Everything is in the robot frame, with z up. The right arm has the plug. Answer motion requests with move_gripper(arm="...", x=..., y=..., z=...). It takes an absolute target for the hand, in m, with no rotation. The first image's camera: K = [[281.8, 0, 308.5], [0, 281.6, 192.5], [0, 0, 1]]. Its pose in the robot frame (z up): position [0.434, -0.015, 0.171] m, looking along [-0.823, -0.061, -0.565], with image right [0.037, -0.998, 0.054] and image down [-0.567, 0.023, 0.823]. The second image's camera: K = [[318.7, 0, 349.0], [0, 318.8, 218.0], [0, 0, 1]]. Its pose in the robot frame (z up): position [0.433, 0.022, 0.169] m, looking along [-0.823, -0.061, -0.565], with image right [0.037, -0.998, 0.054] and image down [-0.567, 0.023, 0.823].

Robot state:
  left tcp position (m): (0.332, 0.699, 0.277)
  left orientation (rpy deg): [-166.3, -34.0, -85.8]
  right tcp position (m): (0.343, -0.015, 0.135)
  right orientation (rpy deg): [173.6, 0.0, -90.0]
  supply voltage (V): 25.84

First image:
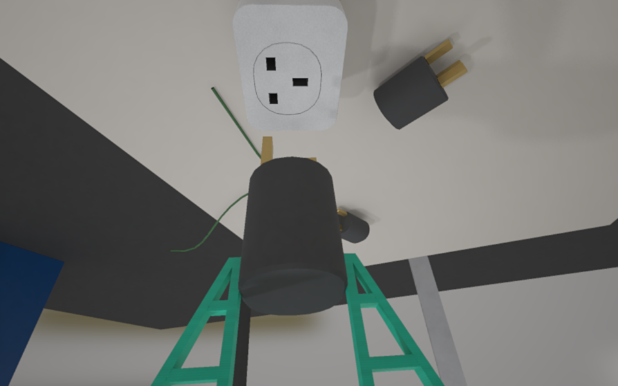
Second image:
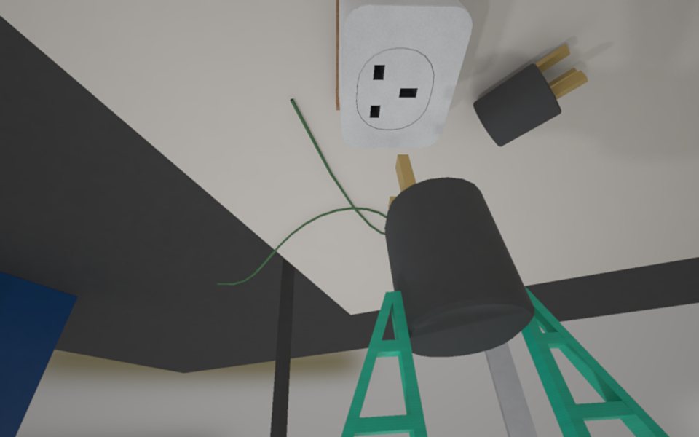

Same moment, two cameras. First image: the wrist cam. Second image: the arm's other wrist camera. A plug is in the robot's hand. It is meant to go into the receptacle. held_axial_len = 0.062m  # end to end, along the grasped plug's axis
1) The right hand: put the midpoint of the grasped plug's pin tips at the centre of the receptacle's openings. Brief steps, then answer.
Now at (0.343, -0.015, 0.135)
Move by (-0.005, 0.001, -0.067)
x: 0.343 - 0.005 = 0.338
y: -0.015 + 0.001 = -0.014
z: 0.135 - 0.067 = 0.068
Answer: move_gripper(arm="right", x=0.338, y=-0.014, z=0.068)
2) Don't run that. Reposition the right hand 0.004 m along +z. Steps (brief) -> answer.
Now at (0.343, -0.015, 0.135)
Move by (0.000, 0.000, 0.004)
x: 0.343 + 0.000 = 0.343
y: -0.015 + 0.000 = -0.015
z: 0.135 + 0.004 = 0.139
Answer: move_gripper(arm="right", x=0.343, y=-0.015, z=0.139)
